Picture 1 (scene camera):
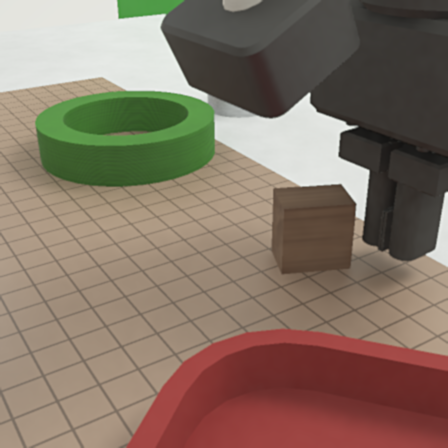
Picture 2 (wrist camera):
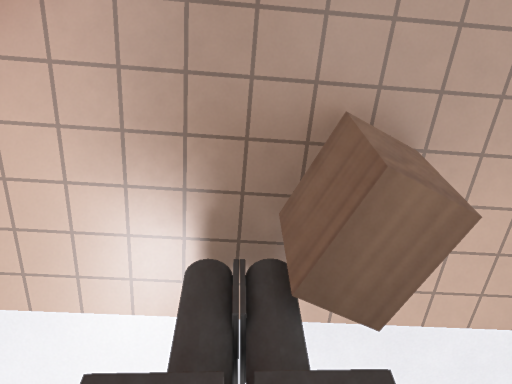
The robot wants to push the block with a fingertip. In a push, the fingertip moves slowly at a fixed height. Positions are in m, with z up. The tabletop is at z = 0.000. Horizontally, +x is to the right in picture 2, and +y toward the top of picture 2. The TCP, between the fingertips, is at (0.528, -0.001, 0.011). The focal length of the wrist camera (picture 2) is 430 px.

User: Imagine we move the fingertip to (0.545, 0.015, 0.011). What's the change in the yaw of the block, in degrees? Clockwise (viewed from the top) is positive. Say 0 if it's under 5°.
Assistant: 0

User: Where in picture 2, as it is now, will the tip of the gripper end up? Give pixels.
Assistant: (312, 239)

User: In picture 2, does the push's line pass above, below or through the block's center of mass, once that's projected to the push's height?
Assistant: Through it
